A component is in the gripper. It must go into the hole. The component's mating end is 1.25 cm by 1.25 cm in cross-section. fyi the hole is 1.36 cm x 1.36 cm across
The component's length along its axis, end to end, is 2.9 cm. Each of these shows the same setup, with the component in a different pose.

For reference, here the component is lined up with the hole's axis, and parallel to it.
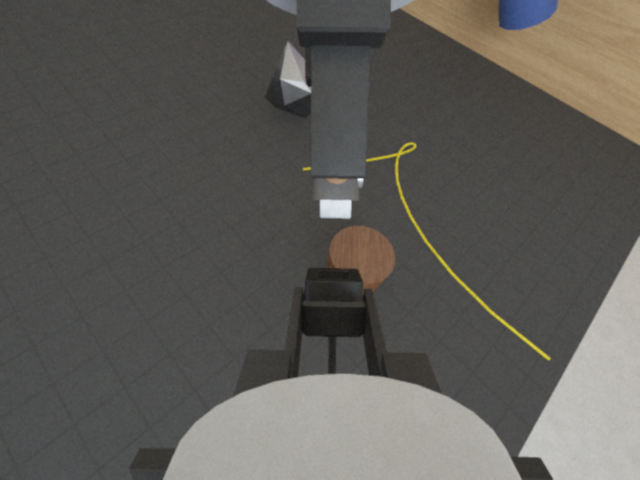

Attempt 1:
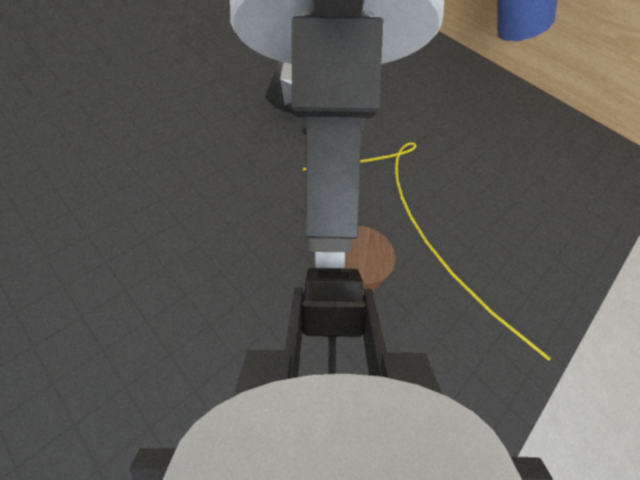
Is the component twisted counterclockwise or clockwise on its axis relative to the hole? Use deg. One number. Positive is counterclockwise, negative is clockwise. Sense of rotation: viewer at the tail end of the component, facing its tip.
0

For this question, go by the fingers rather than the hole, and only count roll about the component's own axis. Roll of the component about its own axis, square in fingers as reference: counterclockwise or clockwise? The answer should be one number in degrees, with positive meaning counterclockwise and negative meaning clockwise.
0

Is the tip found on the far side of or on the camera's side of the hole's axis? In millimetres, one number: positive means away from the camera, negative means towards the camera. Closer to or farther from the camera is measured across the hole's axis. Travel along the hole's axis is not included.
2.8

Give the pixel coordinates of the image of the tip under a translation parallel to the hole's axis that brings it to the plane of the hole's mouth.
(329, 272)

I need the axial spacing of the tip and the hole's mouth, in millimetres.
3.1

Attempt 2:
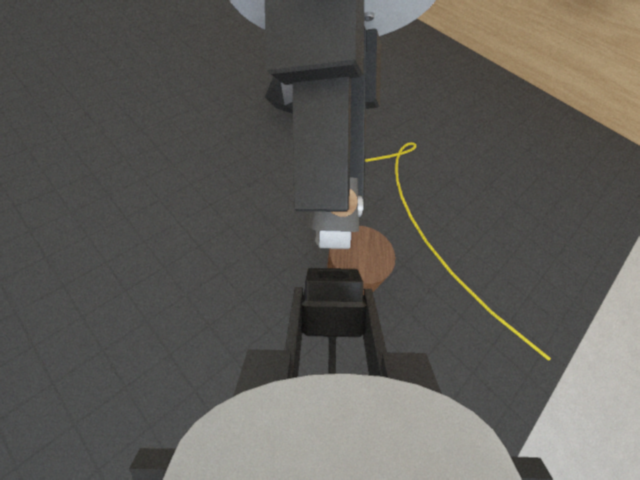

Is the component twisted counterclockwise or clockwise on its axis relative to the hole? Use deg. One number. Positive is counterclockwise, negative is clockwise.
9

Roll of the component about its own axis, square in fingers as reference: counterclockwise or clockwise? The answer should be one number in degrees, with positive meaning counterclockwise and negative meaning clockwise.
25

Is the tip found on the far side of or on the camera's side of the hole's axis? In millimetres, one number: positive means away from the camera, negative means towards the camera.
-4.8

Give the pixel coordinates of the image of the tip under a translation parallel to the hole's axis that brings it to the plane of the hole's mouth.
(331, 276)

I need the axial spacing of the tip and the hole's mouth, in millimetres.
13.6

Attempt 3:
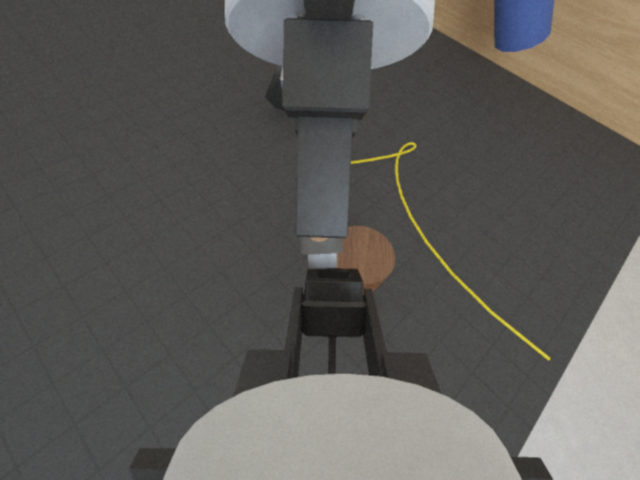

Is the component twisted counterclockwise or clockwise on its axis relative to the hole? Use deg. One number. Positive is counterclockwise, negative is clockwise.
-2

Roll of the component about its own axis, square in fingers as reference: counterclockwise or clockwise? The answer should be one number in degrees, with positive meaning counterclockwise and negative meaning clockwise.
-2

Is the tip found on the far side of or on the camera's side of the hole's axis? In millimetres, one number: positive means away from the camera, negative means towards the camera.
5.1

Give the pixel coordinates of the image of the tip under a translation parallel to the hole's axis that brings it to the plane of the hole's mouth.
(323, 271)

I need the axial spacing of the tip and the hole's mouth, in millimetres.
2.8

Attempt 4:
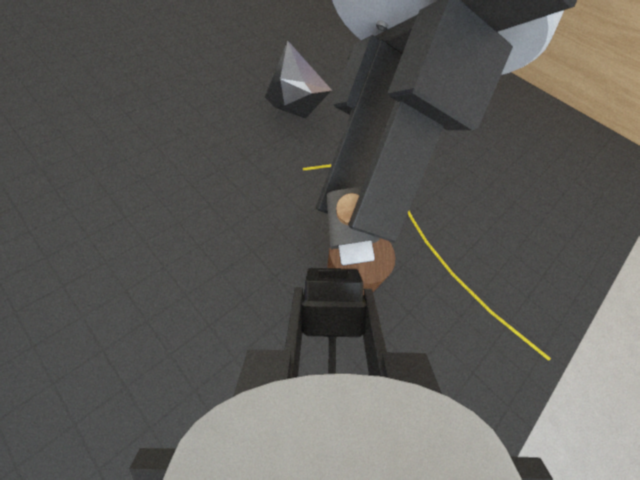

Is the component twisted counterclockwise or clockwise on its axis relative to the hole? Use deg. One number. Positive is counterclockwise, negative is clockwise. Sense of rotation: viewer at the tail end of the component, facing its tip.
-1

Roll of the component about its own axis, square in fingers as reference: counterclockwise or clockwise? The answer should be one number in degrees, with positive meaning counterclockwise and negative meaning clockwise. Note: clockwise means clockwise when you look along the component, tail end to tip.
-23

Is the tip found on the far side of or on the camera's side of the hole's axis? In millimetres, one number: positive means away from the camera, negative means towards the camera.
-12.2

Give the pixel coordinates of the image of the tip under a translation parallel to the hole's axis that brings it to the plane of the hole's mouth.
(356, 282)

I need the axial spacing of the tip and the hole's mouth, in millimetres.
8.1

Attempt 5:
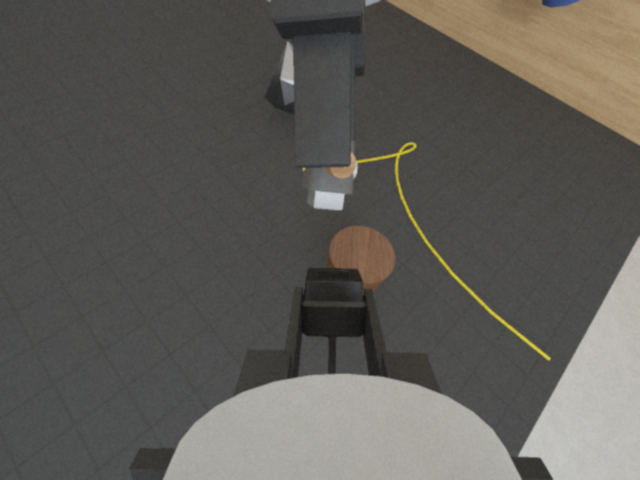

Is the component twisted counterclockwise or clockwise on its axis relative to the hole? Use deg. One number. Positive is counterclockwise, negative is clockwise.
16

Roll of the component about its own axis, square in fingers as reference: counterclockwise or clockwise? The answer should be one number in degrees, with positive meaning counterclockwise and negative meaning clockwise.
24

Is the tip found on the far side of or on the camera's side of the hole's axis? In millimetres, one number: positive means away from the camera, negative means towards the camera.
1.6

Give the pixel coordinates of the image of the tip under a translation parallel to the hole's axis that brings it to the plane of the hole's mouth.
(323, 273)

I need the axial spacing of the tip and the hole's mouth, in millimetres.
29.7
